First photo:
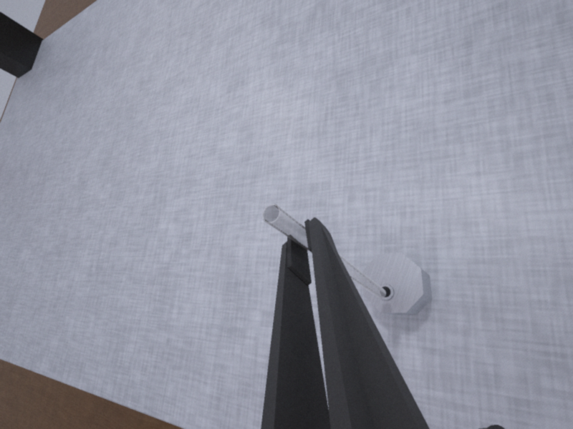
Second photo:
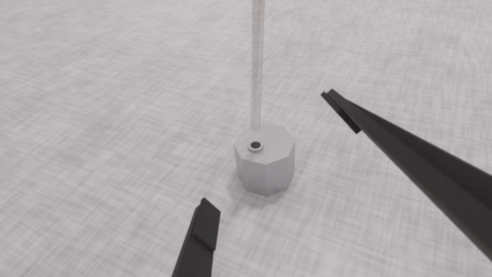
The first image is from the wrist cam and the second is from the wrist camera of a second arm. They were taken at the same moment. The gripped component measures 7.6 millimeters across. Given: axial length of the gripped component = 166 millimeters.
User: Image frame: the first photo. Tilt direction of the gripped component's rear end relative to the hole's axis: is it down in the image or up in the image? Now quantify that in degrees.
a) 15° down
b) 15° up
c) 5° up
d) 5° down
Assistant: c

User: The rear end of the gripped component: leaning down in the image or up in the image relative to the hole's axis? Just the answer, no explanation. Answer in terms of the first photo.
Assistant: Up

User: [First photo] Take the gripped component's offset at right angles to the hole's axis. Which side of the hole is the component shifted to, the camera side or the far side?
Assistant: The camera side, 3.3 mm.

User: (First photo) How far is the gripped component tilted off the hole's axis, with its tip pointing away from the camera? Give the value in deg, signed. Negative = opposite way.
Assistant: 1
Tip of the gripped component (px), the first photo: (380, 293)
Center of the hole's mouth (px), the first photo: (385, 291)
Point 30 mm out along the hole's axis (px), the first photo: (374, 287)
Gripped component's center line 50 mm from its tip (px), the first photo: (362, 279)
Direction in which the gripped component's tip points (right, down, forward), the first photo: [0.47, 0.37, 0.80]
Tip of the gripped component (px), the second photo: (255, 128)
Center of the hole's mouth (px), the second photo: (255, 145)
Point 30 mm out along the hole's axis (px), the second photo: (253, 116)
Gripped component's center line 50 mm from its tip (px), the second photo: (256, 70)
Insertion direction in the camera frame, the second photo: [0.07, 0.75, 0.65]
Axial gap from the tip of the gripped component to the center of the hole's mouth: 21.0 mm
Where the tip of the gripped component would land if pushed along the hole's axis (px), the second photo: (256, 148)
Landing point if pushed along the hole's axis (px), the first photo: (388, 295)

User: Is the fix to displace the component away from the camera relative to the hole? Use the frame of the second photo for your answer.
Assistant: Yes

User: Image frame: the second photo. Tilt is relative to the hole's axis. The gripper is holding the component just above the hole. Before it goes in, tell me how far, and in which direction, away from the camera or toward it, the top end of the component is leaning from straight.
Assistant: 3 degrees, away from the camera

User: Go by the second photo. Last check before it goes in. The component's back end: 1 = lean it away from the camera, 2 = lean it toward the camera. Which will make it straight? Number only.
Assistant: 2
